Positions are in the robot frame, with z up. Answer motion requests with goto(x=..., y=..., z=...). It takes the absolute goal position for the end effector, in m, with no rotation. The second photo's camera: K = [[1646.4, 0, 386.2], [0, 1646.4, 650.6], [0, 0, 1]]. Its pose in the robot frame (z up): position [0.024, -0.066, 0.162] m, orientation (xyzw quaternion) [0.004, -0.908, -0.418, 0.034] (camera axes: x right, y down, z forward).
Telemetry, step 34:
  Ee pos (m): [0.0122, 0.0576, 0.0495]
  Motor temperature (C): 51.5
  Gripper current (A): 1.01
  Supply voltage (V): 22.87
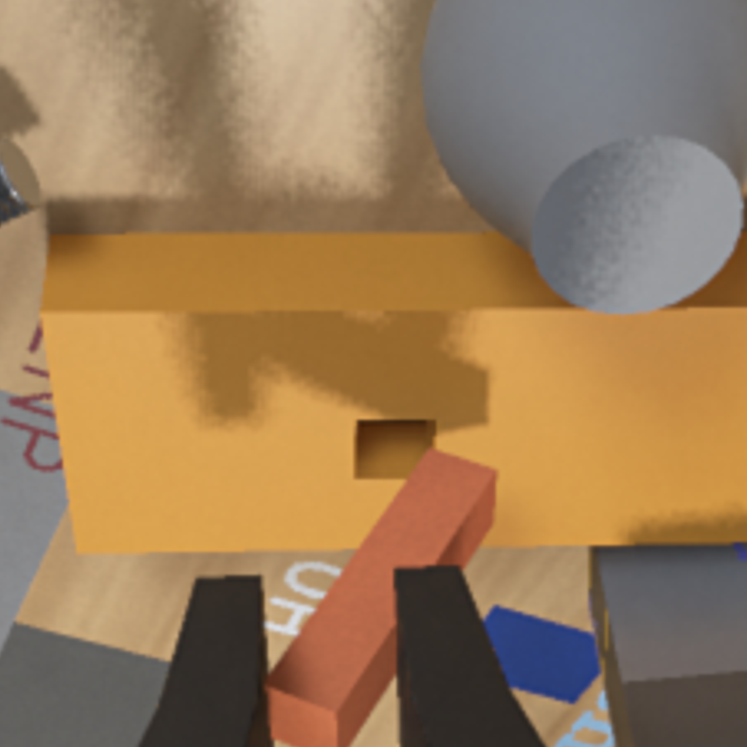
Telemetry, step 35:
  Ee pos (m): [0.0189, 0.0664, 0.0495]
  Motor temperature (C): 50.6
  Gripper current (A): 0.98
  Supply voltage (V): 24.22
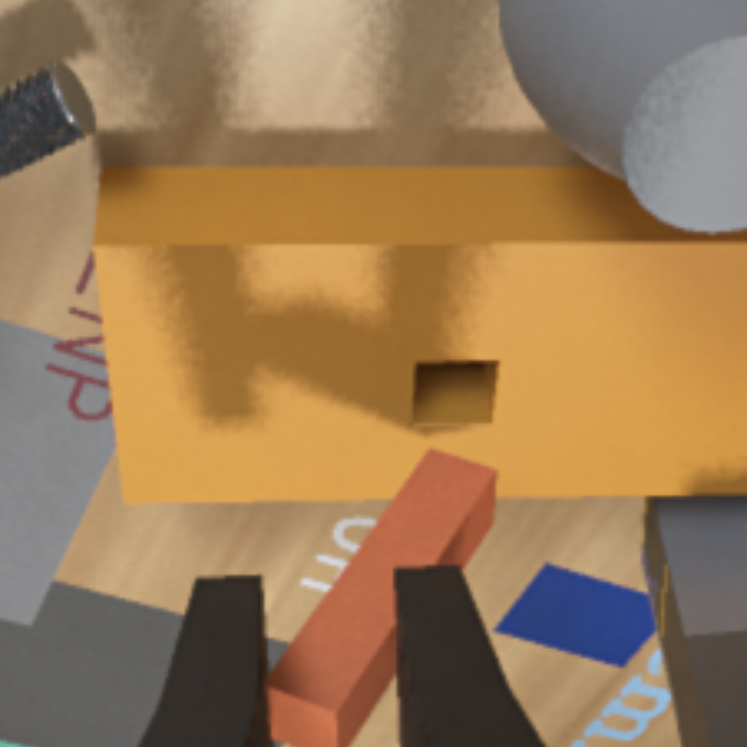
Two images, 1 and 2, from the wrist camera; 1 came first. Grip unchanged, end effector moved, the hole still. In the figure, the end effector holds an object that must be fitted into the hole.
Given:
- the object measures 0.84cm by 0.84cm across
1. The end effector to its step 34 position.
goto(x=0.0122, y=0.0576, z=0.0495)
